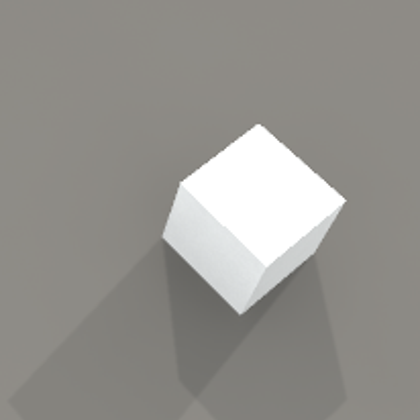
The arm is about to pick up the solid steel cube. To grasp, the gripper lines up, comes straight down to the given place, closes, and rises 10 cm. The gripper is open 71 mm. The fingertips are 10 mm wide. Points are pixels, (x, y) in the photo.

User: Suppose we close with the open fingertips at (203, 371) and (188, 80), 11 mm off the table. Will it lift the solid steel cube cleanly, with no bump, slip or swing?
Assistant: No.
